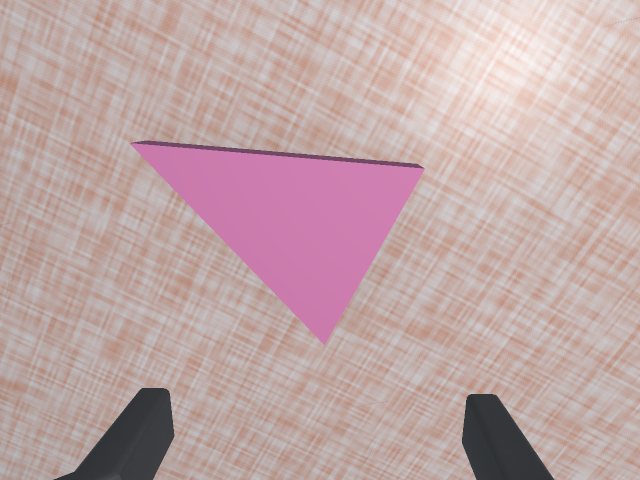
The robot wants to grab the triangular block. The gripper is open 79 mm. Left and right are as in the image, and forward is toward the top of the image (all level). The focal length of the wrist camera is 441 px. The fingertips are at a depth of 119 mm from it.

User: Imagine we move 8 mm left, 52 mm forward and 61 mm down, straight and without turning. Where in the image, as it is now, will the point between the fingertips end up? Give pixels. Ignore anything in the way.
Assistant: [300, 188]

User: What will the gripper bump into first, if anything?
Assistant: The triangular block

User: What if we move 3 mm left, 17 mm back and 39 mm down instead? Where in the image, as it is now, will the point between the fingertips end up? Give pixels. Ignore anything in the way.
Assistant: [312, 384]

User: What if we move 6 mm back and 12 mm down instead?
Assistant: [318, 407]

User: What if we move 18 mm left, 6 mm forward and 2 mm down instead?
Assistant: [250, 392]

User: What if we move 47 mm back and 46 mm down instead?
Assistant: [321, 439]

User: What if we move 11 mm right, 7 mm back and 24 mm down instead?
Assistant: [352, 386]

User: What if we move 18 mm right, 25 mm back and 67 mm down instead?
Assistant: [363, 362]

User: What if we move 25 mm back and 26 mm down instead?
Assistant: [319, 429]

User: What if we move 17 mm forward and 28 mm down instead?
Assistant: [319, 312]
